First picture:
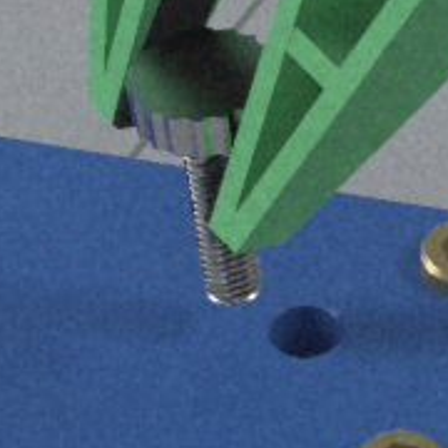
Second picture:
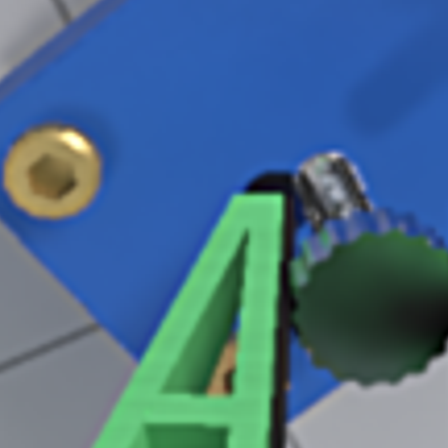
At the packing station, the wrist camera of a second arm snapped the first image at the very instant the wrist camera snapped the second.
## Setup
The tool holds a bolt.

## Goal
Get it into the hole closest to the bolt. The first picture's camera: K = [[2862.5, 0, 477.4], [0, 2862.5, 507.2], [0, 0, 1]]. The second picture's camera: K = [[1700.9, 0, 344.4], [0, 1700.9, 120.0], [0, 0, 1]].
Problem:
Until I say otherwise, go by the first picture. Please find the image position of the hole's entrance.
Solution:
(305, 329)
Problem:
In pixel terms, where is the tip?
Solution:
(234, 287)
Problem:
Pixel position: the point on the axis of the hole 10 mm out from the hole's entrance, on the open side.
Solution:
(300, 227)
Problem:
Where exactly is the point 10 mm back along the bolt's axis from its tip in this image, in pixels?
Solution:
(216, 172)
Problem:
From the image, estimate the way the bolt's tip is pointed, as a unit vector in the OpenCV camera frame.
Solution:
[0.05, 0.69, 0.72]
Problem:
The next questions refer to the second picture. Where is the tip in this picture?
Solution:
(325, 179)
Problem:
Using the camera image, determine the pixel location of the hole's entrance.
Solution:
(276, 205)
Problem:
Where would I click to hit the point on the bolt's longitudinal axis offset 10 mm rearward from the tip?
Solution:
(353, 246)
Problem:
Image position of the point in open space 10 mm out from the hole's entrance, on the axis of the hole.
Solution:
(281, 271)
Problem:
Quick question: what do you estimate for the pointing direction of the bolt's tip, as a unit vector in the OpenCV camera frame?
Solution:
[-0.17, -0.36, 0.92]
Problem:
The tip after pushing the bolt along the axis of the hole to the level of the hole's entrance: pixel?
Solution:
(322, 155)
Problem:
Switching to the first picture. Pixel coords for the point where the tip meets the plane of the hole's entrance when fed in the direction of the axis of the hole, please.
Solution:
(237, 327)
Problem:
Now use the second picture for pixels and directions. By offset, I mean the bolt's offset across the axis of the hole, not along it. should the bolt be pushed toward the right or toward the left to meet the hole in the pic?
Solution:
toward the left
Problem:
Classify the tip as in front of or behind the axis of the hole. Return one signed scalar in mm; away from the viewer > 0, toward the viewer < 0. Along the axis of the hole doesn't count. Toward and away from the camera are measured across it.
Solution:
-3.2
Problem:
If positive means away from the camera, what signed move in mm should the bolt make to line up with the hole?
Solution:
+3.2 mm
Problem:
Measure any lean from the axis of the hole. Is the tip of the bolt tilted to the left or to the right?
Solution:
The tip is tilted to the left.
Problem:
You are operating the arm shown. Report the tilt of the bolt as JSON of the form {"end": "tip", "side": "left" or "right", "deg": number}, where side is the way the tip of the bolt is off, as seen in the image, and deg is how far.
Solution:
{"end": "tip", "side": "left", "deg": 6}
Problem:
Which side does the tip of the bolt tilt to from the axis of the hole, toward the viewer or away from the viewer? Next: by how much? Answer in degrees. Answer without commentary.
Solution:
Toward, 1°
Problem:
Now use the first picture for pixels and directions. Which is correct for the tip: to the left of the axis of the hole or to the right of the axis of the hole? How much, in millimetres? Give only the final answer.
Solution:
Left, 4.6 mm
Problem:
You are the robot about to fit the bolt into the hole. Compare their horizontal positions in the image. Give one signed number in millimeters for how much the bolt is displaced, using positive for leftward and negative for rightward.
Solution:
+4.6 mm
